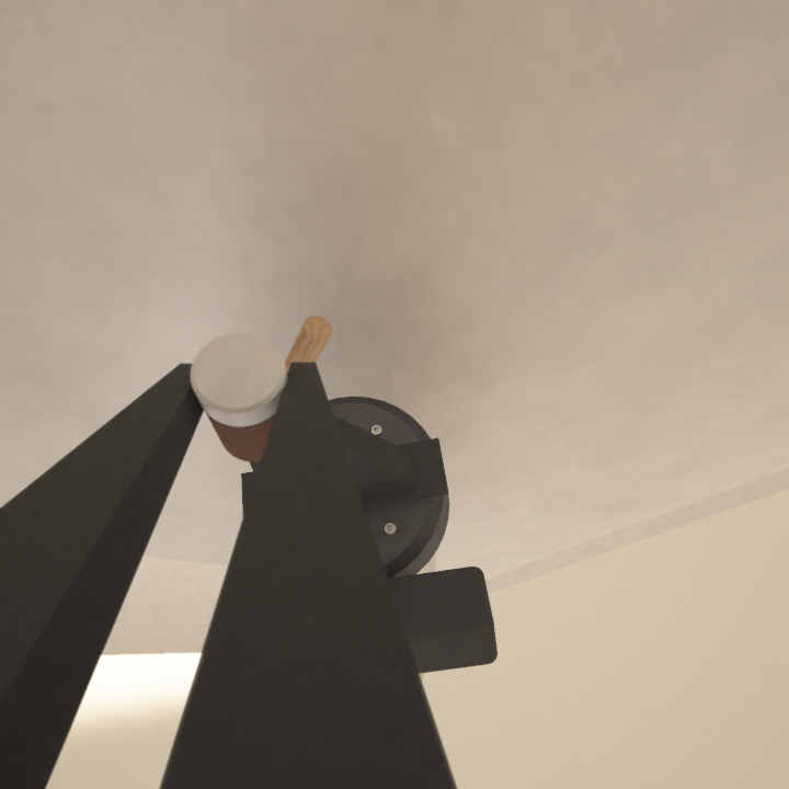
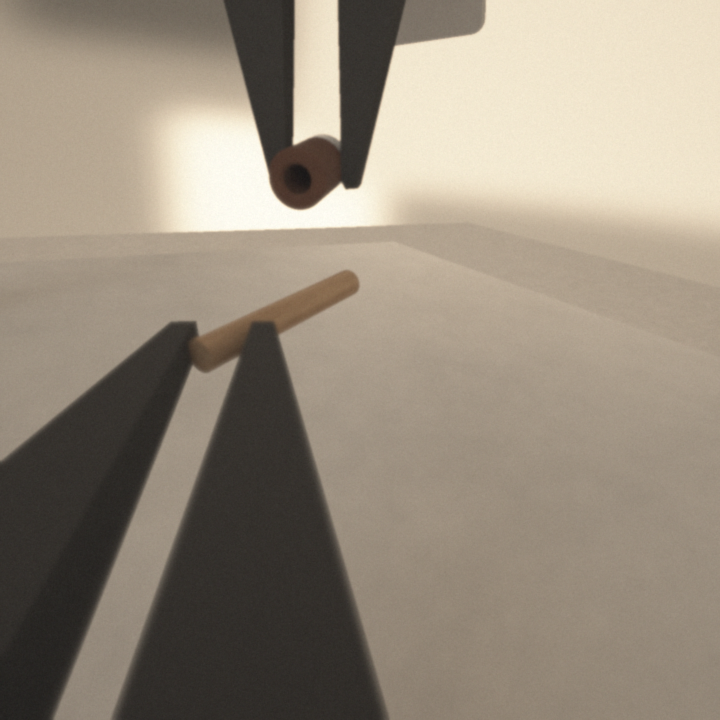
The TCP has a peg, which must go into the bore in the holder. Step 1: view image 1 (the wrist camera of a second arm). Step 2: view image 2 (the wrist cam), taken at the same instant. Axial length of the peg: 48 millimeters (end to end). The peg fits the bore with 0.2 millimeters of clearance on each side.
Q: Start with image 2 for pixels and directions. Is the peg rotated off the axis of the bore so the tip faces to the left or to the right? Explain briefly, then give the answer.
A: Tip at (348, 282)
30 mm back along its center line: (268, 322)
If it were straight, that would be at (313, 339)
The difference has a component of 47.5 px to the left
At about 4.69 px/mm, that's 47.5 / 4.69 = 10.1 mm
Its tail end leans asin(10.1 / 30) = 20° that way, so its tip points to the right
Final answer: right

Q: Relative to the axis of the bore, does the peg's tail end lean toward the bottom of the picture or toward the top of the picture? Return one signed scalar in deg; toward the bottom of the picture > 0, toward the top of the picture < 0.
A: -3

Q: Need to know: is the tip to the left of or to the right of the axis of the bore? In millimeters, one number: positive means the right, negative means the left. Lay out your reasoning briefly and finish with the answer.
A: Tip at (348, 282), bore at (296, 180)
Gap along the axis ≈ 3.0 mm
Pushed straight in, it lands at (351, 278)
Its miss has a component of 51.5 px to the right
Scale that way ≈ 3.93 px/mm
Offset = 51.5 / 3.93 = 13.1 mm
Final answer: 13.1

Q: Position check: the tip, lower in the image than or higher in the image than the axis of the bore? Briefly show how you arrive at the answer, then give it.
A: Tip at (348, 282), bore at (296, 180)
Gap along the axis ≈ 3.0 mm
Pushed straight in, it lands at (351, 278)
Its miss has a component of 94.3 px toward the bottom of the picture
Scale that way ≈ 4.02 px/mm
Offset = 94.3 / 4.02 = 23.5 mm
Final answer: lower
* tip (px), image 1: (318, 328)
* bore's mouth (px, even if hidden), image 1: (257, 427)
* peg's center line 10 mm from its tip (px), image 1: (305, 352)
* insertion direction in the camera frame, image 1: [0.09, -0.43, -0.90]
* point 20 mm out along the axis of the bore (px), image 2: (264, 200)
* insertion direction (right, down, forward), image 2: [0.22, -0.51, 0.83]
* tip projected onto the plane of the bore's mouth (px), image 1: (318, 320)

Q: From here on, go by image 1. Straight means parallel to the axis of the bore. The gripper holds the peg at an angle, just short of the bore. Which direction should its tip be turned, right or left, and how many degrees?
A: Left, 20 degrees

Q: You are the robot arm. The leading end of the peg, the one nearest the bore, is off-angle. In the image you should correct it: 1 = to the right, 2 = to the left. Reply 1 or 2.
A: 2
